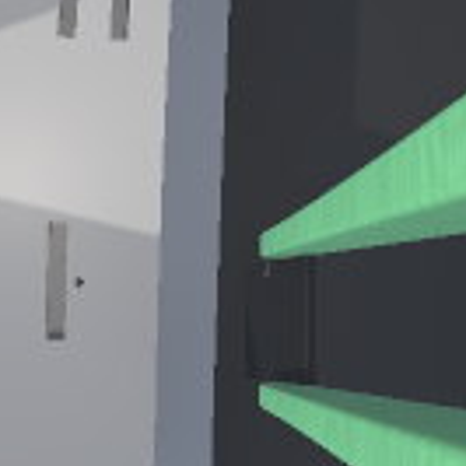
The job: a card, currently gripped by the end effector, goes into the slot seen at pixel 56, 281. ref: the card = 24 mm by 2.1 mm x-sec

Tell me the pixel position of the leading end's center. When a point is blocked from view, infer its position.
(250, 322)

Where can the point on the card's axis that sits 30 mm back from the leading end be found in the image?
(306, 319)

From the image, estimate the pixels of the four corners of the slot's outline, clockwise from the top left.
(49, 222), (66, 223), (64, 339), (47, 339)

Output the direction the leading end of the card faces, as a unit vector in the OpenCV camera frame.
[-0.34, 0.04, 0.94]

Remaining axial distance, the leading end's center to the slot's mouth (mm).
Can't tell exactly from nearly end-on: about 4 to 24 mm. A look from the side would settle it.

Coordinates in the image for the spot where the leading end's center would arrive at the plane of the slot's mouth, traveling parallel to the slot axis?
(242, 317)

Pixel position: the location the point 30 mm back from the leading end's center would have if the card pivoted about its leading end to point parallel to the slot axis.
(285, 343)

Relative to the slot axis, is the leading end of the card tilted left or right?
left

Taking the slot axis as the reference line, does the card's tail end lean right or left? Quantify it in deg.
right, 7.7°

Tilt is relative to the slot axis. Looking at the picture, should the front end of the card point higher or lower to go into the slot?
higher

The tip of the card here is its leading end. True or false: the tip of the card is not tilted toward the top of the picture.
True

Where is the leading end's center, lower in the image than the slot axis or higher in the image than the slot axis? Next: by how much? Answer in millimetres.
lower, 9 mm

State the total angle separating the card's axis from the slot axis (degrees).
11.2°
